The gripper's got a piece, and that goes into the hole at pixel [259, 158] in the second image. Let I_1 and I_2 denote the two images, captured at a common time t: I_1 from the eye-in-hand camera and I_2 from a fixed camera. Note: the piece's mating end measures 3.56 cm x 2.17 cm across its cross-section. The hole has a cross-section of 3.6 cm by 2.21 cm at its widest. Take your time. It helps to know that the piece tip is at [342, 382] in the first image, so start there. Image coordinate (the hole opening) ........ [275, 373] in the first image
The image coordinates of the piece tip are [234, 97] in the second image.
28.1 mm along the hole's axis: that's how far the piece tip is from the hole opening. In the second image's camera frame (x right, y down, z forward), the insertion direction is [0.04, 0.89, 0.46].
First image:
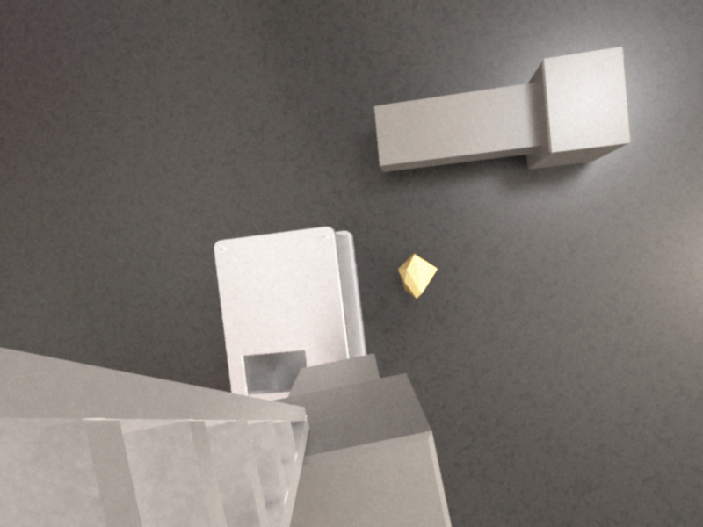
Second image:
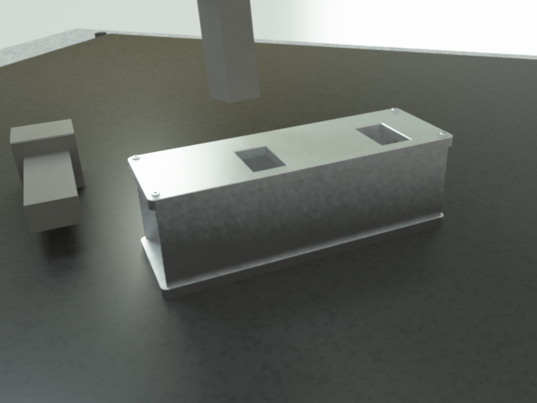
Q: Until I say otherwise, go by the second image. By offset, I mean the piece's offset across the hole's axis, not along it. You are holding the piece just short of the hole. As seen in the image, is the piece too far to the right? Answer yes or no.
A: No

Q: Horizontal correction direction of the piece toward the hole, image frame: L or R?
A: R

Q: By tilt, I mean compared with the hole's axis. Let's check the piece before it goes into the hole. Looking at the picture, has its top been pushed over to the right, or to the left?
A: Left

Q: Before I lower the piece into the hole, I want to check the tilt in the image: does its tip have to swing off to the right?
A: No

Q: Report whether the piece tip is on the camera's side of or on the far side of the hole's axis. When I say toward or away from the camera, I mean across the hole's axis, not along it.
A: far side

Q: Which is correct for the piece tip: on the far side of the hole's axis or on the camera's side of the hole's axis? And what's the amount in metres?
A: far side, 0.0406 m

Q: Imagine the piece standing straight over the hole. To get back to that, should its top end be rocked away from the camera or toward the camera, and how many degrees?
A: Toward the camera, 8 degrees.

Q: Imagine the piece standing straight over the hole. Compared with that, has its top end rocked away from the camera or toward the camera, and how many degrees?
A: Away from the camera, 8 degrees.
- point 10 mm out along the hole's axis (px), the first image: [269, 378]
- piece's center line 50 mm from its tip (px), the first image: [338, 422]
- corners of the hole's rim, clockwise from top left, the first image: [242, 356], [304, 351], [309, 390], [247, 395]
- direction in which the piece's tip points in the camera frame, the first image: [0.01, -0.02, 1.00]
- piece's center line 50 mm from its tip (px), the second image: [225, 20]
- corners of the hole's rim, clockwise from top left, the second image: [234, 151], [265, 145], [287, 164], [253, 171]
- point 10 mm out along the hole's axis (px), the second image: [259, 143]
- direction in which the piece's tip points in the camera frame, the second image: [0.10, 0.94, 0.33]
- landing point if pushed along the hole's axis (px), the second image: [237, 136]
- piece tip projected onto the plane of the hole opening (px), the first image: [351, 367]

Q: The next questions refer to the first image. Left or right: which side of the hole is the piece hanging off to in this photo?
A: right

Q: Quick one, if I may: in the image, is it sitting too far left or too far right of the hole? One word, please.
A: right
